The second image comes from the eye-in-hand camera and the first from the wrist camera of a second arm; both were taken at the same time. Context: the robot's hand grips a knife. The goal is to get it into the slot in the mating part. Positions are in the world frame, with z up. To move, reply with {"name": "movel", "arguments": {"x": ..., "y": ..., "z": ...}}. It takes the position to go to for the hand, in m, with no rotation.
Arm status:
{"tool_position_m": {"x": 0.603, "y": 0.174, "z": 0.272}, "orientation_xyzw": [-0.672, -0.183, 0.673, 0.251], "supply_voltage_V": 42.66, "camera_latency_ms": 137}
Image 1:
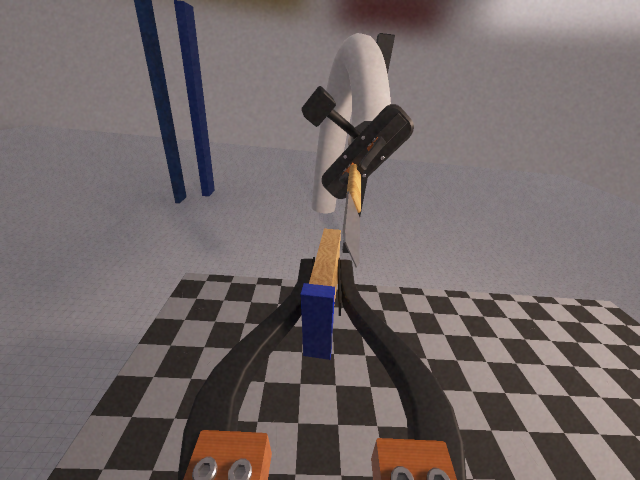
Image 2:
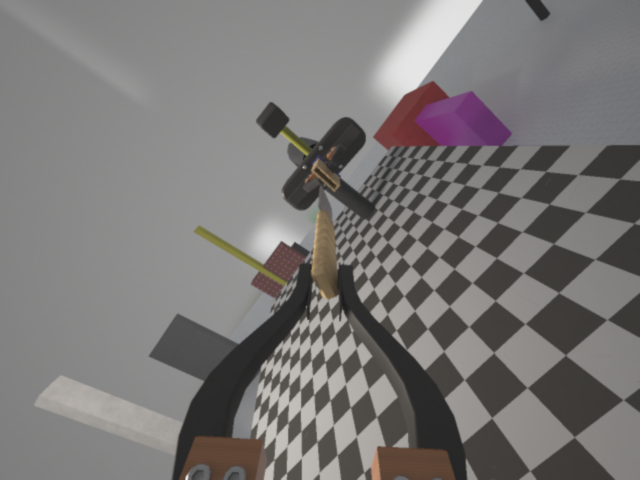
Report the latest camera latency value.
137 ms

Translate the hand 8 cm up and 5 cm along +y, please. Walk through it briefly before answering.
Now at {"x": 0.603, "y": 0.174, "z": 0.272}
Move by {"x": 0.000, "y": 0.050, "z": 0.080}
x: 0.603 + 0.000 = 0.603
y: 0.174 + 0.050 = 0.224
z: 0.272 + 0.080 = 0.352
Final answer: {"name": "movel", "arguments": {"x": 0.603, "y": 0.224, "z": 0.352}}
